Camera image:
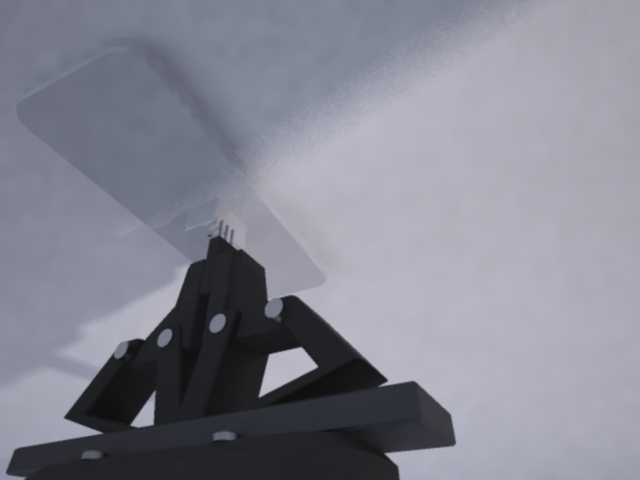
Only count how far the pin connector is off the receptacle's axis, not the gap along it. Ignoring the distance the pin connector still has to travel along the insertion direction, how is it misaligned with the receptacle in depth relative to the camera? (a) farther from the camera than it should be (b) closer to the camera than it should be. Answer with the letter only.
b
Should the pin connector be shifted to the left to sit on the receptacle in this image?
Yes
